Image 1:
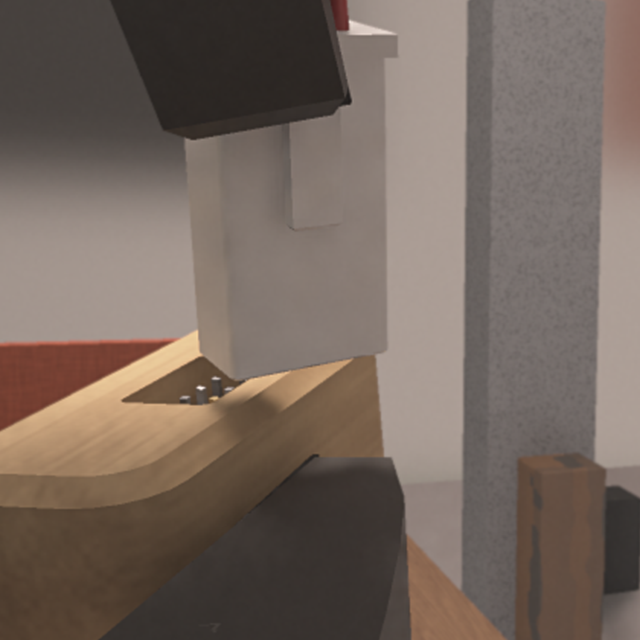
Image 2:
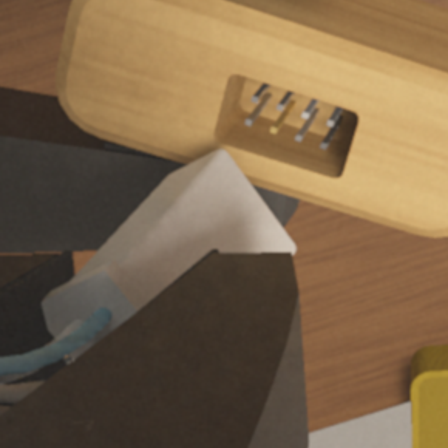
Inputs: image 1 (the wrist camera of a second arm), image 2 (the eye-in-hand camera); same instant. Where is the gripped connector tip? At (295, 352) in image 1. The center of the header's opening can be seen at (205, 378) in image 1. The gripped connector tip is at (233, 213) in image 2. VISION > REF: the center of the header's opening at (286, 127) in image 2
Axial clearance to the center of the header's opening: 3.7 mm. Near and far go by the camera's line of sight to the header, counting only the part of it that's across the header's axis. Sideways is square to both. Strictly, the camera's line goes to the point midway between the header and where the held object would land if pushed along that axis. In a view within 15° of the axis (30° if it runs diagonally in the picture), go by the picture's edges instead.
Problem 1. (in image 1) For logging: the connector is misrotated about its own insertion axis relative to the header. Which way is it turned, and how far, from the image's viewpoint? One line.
clockwise 42 degrees

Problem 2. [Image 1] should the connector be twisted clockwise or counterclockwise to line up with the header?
counterclockwise

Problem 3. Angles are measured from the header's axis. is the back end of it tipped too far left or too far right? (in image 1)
right

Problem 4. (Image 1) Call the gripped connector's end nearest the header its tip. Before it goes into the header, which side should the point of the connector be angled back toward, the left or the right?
It should be angled back toward the right.

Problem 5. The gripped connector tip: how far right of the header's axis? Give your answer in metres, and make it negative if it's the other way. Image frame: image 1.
0.008

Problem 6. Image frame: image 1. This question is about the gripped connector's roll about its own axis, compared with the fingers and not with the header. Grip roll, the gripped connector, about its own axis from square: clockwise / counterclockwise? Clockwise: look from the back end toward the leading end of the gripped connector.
Counterclockwise

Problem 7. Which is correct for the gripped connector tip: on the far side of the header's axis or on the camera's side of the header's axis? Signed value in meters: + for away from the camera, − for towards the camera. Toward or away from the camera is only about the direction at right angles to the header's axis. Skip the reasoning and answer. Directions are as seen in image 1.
-0.007

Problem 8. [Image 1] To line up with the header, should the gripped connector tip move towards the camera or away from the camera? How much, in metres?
0.007 m away

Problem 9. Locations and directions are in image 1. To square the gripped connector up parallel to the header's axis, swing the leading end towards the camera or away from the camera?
Towards

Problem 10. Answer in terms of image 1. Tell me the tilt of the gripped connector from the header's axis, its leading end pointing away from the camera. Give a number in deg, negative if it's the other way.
6
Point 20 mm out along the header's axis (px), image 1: (179, 171)
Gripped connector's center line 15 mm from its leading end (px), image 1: (289, 194)
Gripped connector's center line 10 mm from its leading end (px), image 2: (200, 255)
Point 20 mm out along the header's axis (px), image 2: (241, 193)
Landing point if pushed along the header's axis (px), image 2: (241, 200)
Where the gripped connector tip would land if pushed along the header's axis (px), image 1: (299, 390)

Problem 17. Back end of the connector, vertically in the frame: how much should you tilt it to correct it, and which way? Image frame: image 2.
4°, up

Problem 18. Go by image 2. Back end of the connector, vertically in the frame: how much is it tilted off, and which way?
4°, down
